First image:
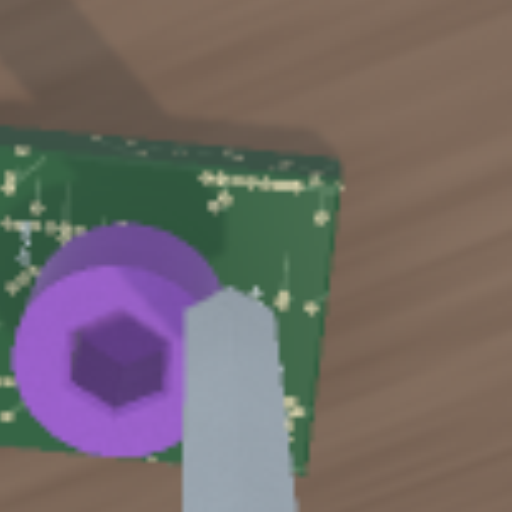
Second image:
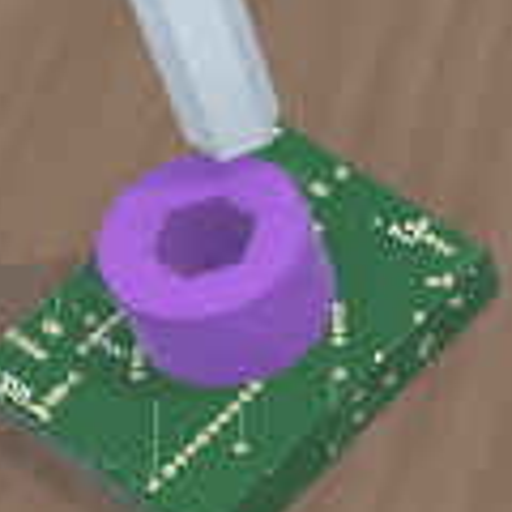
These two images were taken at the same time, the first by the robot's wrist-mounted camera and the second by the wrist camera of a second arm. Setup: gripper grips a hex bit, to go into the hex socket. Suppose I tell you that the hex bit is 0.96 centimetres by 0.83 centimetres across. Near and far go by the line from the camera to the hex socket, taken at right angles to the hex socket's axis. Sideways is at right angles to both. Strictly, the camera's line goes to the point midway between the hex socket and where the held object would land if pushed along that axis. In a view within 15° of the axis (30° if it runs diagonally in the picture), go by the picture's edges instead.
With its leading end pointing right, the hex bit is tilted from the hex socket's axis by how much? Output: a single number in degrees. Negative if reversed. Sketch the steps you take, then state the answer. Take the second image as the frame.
Leading end at (234, 128)
10 mm back along its center line: (210, 61)
If it were straight, that would be at (207, 64)
The difference has a component of 4.5 px right
At about 10.68 px/mm, that's 4.5 / 10.68 = 0.4 mm
Its back end leans asin(0.4 / 10) = 2° that way, so its leading end points left
=> -2
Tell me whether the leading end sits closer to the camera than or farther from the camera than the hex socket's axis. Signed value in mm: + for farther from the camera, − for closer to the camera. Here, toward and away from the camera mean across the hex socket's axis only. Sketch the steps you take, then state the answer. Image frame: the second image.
The second image: leading end at (234, 128), hex socket at (202, 233)
The first image: leading end at (229, 331), hex socket at (117, 364)
Let g be the gap along the axis, d the offset away from the second image's camera, and s the offset to the right in the second image
s ≈ 7.0 mm
In the second image it looks 8.3 mm out along the axis: 0.64 g + 0.77 d - 0.02 s = 8.3
In the first image it looks -5.3 mm out along the axis: 0.4 g - 0.87 d + 0.29 s = -5.3
Solving: g = 2.0 mm, d = 9.3 mm
=> 9.3
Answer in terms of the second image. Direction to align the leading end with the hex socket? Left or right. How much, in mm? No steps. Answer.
7.0 mm left
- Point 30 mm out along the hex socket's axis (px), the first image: (85, 508)
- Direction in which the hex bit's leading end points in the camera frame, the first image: [-0.04, -0.35, 0.93]
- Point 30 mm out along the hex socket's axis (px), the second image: (105, 33)
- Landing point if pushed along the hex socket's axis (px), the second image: (239, 140)
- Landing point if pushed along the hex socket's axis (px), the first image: (229, 323)
